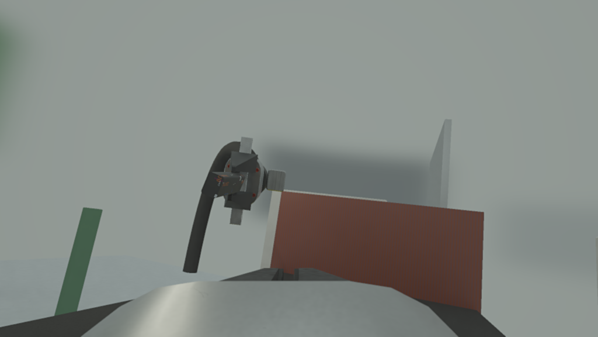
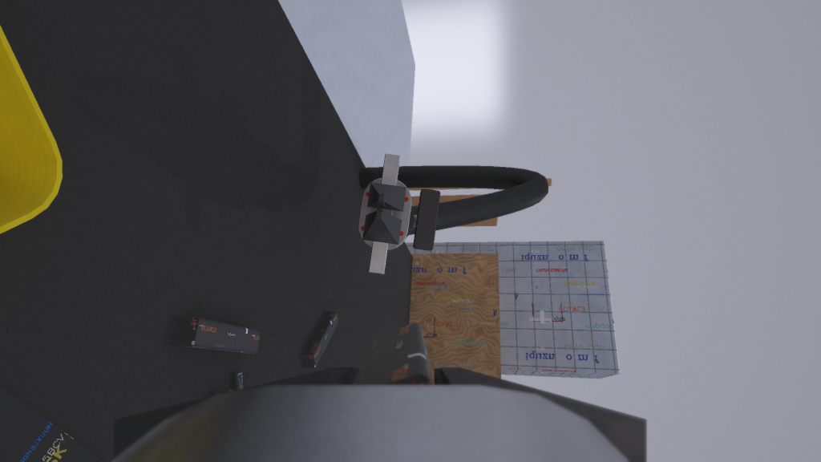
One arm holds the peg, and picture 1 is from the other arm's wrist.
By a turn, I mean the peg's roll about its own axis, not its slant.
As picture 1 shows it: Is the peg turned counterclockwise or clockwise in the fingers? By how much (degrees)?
clockwise, 15°
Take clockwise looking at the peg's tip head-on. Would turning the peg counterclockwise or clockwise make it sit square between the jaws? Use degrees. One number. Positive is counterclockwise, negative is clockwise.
15
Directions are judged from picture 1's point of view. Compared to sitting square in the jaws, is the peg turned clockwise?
yes
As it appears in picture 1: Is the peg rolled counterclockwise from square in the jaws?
no
